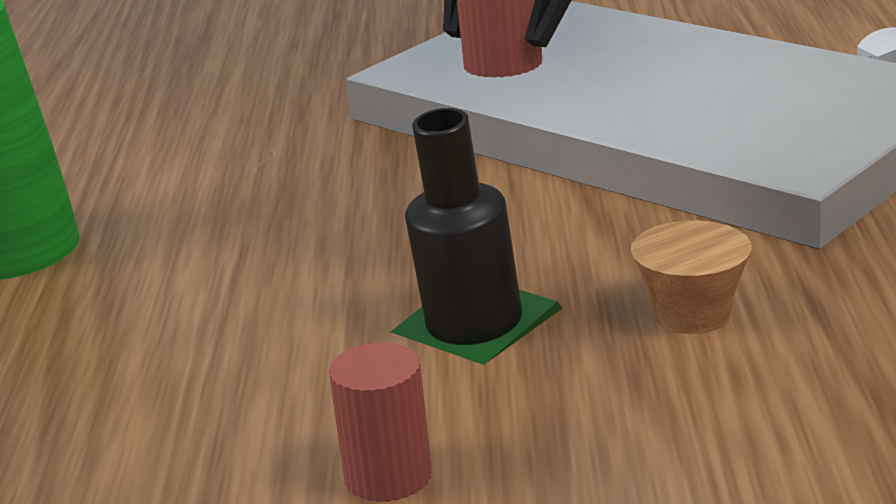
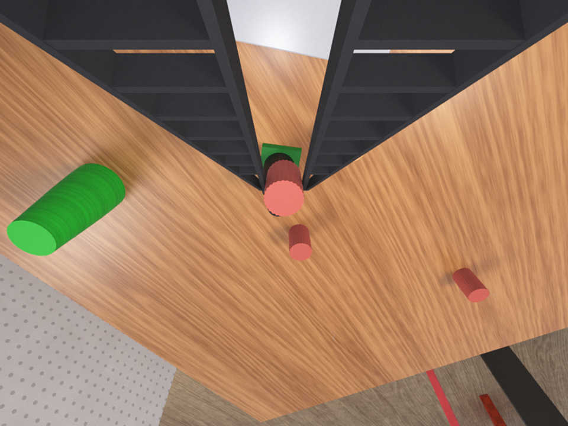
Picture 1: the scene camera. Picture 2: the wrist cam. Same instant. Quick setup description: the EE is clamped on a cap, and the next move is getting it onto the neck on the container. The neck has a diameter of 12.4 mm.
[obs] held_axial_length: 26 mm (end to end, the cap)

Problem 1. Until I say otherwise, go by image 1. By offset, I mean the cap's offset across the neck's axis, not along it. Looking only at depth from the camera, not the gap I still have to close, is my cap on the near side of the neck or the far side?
It's on the far side.

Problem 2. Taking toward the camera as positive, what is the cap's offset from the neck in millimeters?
-17.1 mm

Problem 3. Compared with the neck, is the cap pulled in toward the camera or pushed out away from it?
Pushed out

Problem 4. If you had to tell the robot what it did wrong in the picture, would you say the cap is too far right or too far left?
I'd say it's too far right.

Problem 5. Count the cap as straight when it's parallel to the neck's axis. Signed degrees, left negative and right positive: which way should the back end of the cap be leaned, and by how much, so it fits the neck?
-3.5°

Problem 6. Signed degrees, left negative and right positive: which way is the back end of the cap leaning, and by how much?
+3.5°

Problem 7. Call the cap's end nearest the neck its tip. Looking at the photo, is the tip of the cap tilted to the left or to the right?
To the left.

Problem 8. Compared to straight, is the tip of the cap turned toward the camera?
Yes

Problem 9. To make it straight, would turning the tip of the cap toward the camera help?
No

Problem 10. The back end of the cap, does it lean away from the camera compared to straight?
Yes
